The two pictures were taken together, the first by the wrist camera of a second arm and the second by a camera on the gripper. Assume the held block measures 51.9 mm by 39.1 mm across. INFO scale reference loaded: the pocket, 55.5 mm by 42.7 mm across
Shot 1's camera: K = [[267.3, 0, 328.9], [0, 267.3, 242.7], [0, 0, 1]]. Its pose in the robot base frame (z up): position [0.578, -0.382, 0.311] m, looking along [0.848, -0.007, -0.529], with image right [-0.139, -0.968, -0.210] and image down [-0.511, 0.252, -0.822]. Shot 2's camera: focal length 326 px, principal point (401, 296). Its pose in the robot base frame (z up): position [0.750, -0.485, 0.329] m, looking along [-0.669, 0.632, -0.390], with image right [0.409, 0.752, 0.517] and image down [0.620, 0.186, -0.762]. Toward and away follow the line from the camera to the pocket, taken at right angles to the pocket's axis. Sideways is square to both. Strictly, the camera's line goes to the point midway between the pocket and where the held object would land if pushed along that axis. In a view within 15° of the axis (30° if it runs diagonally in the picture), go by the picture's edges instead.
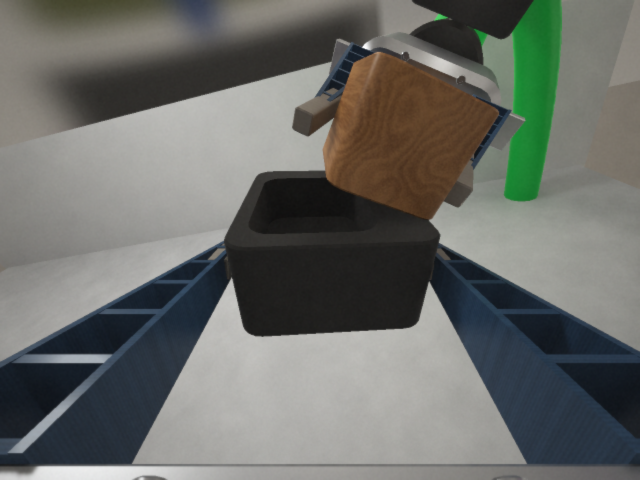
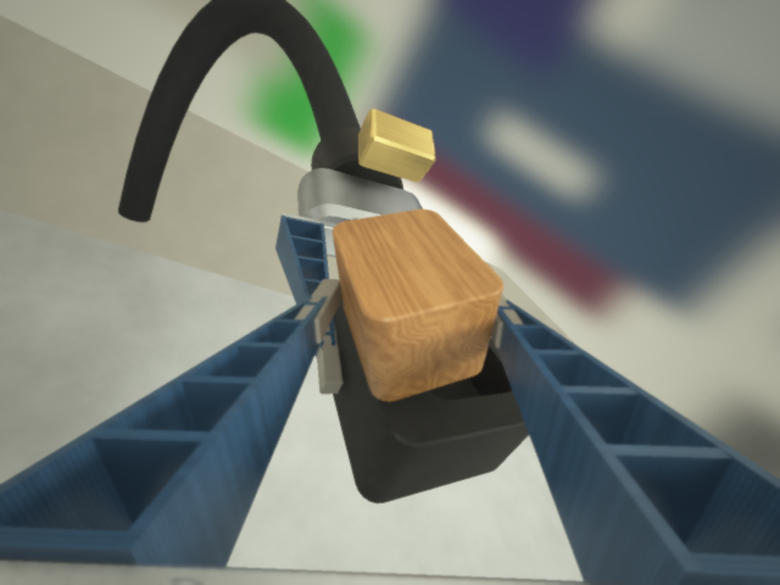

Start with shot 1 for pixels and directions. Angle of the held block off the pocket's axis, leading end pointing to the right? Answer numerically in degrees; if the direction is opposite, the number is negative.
-21
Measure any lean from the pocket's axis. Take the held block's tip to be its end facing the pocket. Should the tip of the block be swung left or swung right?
It should be swung right.
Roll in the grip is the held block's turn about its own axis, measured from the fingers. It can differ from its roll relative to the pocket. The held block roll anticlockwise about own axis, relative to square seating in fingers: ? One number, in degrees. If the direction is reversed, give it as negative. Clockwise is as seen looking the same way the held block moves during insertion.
21
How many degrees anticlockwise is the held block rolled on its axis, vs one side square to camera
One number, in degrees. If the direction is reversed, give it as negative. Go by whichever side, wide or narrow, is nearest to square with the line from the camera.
17
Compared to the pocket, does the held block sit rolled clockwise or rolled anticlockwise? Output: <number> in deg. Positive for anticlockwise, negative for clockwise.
-2
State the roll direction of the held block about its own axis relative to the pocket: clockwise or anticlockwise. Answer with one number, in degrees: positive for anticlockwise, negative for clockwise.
-2
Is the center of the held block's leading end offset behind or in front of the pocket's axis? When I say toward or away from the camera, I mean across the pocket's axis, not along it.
behind
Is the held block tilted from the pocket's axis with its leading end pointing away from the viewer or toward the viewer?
toward
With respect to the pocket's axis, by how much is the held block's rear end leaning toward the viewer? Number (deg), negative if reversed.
-2
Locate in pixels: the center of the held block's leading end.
(369, 180)
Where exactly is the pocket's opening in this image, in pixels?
(312, 199)
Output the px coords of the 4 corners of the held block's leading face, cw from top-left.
(322, 148), (394, 176), (435, 223), (328, 185)
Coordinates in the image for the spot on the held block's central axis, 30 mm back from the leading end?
(407, 99)
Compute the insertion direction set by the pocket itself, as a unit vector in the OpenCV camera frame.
[-0.01, 0.86, 0.51]
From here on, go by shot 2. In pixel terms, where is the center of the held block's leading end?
(406, 331)
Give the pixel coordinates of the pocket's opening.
(446, 341)
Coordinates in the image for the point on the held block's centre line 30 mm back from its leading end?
(408, 265)
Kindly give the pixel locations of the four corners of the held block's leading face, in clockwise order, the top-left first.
(342, 300), (427, 281), (487, 370), (377, 405)
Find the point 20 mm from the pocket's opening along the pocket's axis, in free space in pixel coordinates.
(468, 304)
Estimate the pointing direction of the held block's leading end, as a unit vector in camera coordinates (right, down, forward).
[0.00, 0.76, 0.65]
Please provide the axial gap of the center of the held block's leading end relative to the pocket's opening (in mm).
6.9 mm
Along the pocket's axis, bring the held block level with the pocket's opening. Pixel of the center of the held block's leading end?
(400, 345)
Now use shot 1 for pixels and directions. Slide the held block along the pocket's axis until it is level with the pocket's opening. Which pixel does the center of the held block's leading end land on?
(368, 196)
